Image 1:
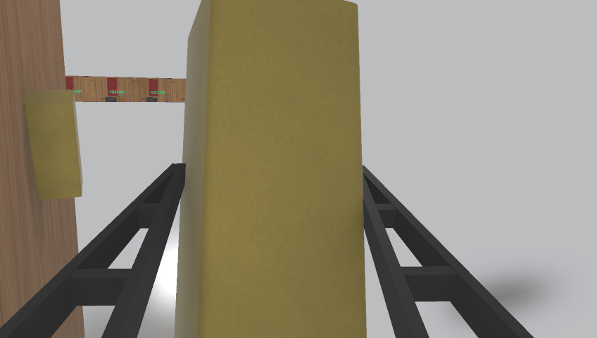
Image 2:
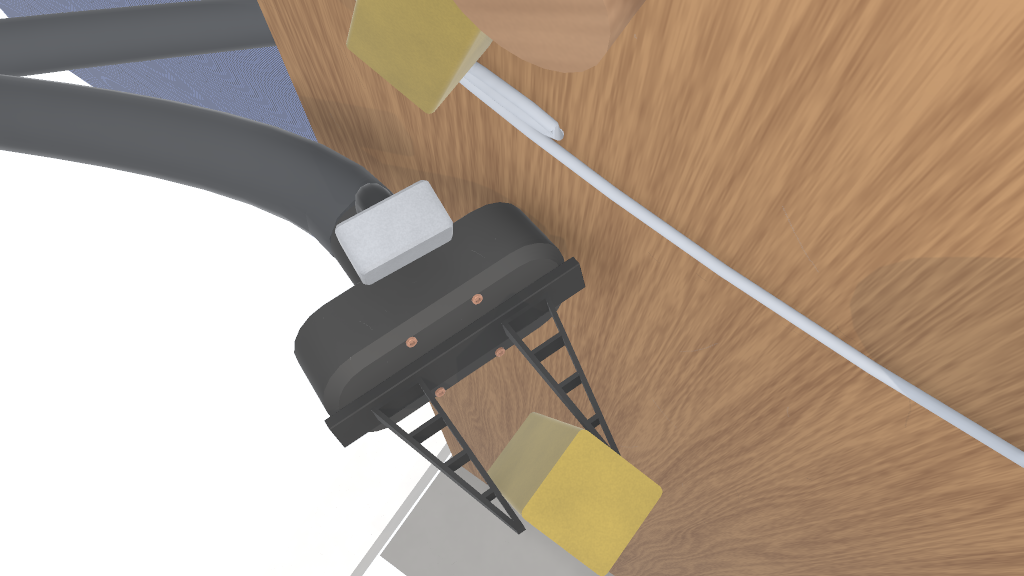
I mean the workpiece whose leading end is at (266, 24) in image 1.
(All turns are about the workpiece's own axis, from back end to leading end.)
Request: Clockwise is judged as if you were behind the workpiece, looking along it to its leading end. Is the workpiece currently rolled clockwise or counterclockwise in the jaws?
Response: Clockwise
